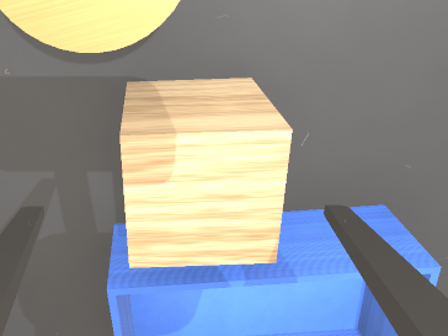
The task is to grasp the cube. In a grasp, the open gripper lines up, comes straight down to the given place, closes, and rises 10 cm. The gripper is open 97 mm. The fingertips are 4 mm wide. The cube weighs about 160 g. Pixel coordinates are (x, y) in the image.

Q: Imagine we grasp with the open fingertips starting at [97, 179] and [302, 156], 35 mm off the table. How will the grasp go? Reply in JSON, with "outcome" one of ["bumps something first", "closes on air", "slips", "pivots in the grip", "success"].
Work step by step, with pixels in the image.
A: Way in: clear.
The fingers overlap it by 29 mm from their tips.
Width at the pads: 64 mm
Once gripped, the pads press on it about 5° from head-on.
Weight: about 160 g
Center of mass: [195, 164], 1 mm horizontally from the middle of where it's gripped
The pads can hold that.
Answer: {"outcome": "success"}
